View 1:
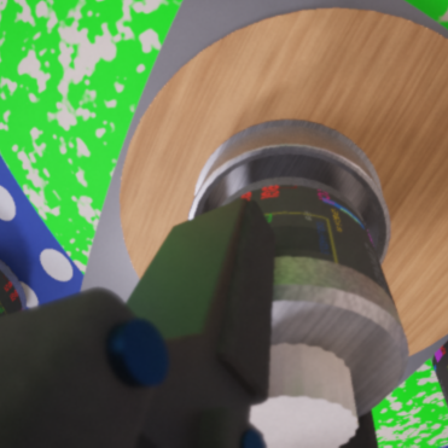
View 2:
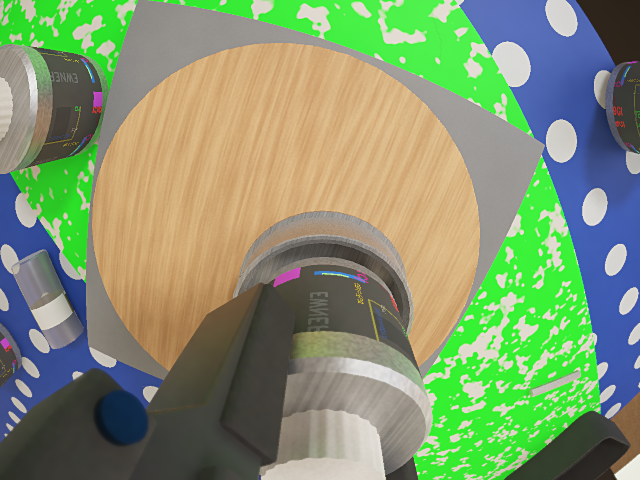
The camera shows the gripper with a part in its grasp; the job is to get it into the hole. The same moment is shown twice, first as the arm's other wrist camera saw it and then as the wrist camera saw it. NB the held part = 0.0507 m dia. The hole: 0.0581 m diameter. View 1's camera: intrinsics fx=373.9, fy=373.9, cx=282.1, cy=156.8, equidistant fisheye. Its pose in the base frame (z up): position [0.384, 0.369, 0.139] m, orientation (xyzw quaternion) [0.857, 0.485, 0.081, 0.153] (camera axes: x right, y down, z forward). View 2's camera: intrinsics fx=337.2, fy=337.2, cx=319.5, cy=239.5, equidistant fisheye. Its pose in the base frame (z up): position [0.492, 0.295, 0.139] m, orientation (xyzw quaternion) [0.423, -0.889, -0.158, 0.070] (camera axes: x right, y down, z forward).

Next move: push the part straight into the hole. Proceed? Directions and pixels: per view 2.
Yes. It's lined up and straight, so slide it straight in.
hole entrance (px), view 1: [289, 243]
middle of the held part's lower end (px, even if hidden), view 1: [287, 249]
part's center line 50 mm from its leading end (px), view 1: [288, 379]
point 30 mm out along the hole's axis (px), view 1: [289, 309]
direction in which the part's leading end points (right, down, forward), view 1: [0.01, -0.34, 0.94]
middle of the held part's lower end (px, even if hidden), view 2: [323, 321]
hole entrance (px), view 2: [322, 322]
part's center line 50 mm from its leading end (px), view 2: [323, 441]
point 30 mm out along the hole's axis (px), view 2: [322, 382]
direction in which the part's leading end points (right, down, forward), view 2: [0.01, -0.35, 0.94]
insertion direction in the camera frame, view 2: [0.01, -0.34, 0.94]
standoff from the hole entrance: 1.3 mm
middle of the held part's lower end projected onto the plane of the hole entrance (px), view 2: [323, 319]
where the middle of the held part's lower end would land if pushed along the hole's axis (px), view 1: [287, 246]

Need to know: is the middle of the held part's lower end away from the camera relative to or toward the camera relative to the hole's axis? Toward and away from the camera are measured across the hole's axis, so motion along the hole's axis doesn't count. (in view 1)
away

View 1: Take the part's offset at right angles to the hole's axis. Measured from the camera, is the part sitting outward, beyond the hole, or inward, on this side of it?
Outward

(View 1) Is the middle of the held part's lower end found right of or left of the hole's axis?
left
